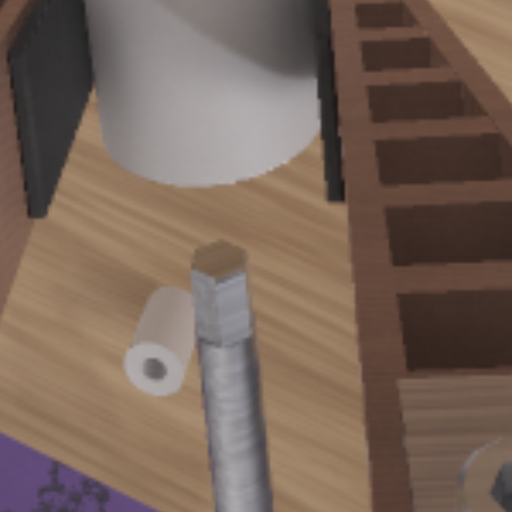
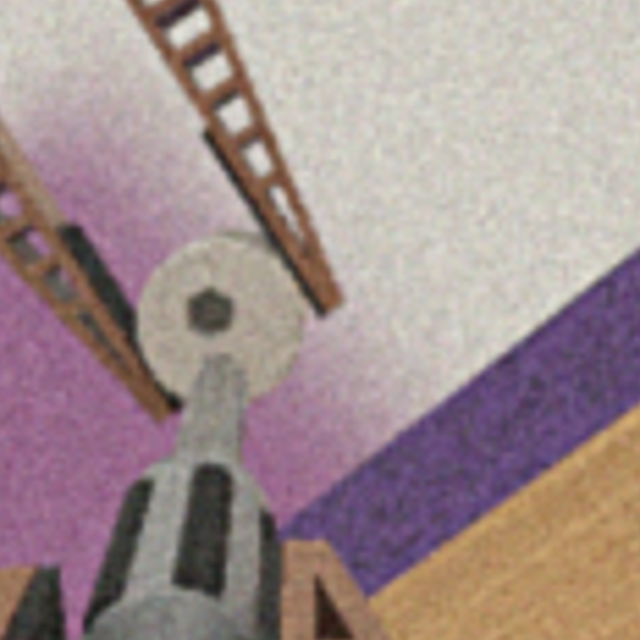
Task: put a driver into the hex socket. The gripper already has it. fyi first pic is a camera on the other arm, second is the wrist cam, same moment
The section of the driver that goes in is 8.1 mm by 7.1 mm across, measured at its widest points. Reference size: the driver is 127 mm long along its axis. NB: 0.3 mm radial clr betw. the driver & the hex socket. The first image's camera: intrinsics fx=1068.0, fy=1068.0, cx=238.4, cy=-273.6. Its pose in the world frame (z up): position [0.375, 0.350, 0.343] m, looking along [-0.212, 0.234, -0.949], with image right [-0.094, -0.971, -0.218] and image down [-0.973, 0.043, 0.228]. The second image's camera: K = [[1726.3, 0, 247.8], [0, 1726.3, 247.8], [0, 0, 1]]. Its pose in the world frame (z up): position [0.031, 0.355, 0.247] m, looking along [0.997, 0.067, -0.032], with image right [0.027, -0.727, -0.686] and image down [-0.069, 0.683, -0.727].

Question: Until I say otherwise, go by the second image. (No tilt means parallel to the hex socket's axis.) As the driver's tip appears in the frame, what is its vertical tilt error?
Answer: Tip tilted up
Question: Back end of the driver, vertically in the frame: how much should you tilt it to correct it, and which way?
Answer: 4°, up
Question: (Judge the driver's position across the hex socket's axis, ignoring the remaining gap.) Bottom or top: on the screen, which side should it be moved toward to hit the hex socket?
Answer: top
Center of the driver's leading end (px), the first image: (218, 258)
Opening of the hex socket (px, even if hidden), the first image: (208, 130)
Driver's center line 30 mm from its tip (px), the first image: (237, 443)
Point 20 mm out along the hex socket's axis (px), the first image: (223, 280)
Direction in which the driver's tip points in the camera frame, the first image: [-0.08, -0.96, -0.26]
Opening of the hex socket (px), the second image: (210, 313)
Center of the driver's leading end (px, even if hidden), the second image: (221, 377)
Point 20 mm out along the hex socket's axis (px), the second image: (201, 326)
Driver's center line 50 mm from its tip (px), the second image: (207, 458)
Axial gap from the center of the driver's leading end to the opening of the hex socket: 22.9 mm
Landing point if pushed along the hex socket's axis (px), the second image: (229, 358)
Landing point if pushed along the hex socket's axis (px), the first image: (201, 96)
